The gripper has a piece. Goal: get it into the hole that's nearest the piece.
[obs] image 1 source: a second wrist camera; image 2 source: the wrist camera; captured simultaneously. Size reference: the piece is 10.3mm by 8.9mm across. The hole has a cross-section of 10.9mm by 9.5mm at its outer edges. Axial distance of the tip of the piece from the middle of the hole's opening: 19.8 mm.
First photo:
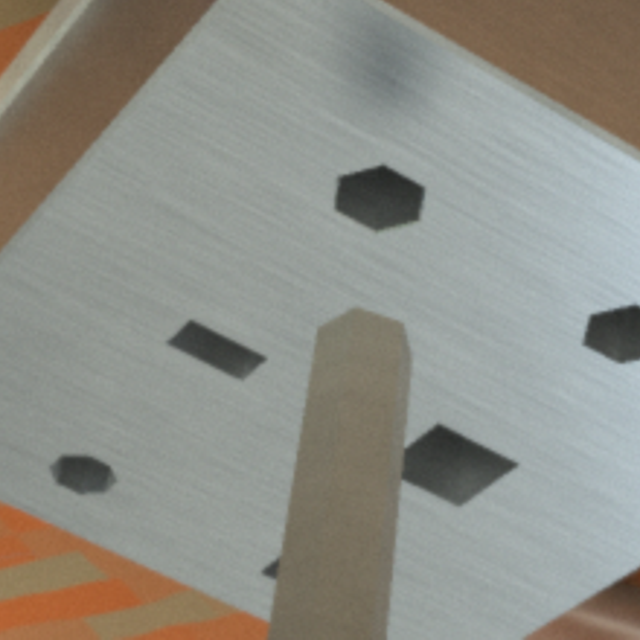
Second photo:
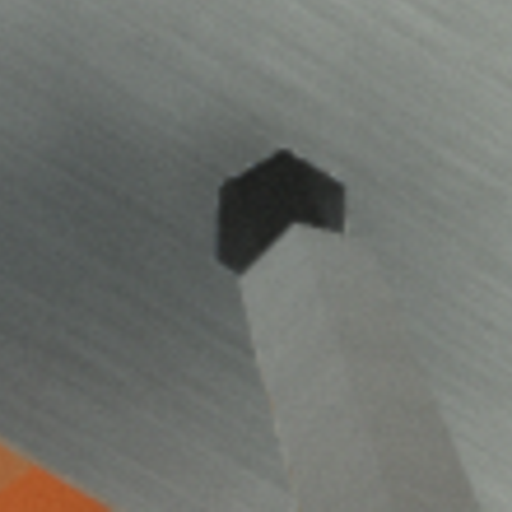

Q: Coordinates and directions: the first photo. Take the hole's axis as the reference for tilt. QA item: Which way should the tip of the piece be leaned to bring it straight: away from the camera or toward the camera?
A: The tip should be leaned 7° toward the camera.
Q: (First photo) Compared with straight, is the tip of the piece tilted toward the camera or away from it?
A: The tip is tilted 7° away from the camera.
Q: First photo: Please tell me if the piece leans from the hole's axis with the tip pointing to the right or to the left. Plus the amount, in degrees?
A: Right, 1 deg
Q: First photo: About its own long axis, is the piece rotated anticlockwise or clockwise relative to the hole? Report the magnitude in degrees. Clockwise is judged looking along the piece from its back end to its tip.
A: Anticlockwise, 16 deg
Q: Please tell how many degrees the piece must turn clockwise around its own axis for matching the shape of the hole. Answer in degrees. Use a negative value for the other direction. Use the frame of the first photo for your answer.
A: 16
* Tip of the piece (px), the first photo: (365,343)
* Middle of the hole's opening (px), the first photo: (379,200)
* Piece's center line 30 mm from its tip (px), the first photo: (333,594)
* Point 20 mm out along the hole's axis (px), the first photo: (365,345)
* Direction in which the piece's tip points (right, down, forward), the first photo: [0.13, -0.52, 0.85]
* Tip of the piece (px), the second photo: (312,296)
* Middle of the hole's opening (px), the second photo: (281,223)
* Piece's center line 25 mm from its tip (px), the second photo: (371,470)
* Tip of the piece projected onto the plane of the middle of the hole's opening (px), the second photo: (282,222)
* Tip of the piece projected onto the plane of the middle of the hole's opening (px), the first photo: (378,200)
